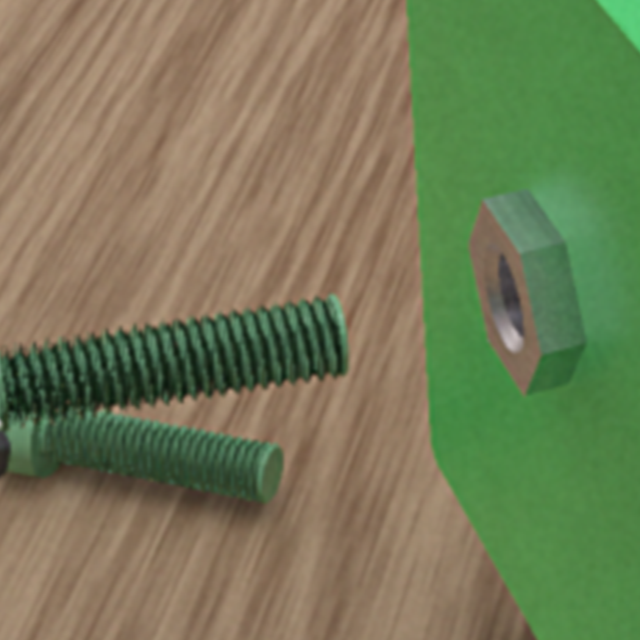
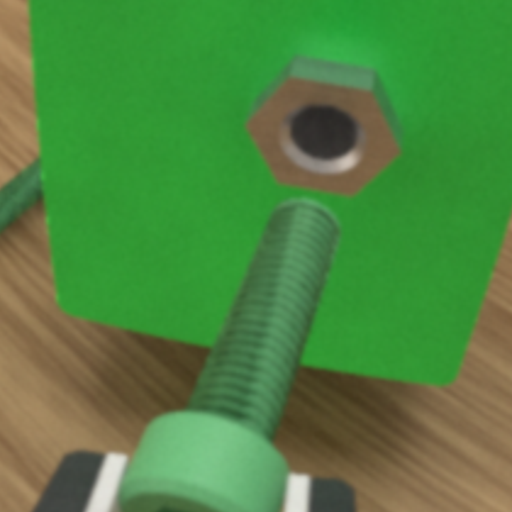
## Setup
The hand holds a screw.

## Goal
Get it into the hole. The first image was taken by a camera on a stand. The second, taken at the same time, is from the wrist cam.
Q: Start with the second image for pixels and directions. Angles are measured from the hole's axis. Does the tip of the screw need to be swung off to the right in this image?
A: No.
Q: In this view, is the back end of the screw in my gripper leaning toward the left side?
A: Yes
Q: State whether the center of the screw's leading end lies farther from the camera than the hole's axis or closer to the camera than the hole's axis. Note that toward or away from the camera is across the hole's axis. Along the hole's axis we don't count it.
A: Closer
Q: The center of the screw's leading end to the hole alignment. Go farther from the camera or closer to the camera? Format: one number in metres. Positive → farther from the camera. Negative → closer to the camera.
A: 0.0010
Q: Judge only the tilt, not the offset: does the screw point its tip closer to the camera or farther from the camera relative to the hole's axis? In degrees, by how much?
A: 2° farther
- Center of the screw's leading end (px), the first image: x=340, y=335
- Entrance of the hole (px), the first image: x=503, y=298
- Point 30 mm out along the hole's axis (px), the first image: x=256, y=361
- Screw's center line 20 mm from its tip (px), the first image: x=166, y=362
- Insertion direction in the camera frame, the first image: [0.91, -0.21, 0.35]
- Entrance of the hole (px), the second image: x=322, y=139
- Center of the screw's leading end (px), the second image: x=305, y=226
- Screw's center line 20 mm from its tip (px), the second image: x=264, y=333
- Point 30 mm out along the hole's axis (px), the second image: x=290, y=284
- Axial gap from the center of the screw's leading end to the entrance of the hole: 0.0201 m
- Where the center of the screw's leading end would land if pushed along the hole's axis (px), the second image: x=326, y=134
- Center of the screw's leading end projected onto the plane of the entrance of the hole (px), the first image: x=504, y=293
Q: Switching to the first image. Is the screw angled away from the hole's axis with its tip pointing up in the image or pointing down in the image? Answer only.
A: Down
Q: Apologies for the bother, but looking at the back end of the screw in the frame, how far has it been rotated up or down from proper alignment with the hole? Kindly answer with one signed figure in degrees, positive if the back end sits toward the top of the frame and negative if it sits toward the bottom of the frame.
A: +5°
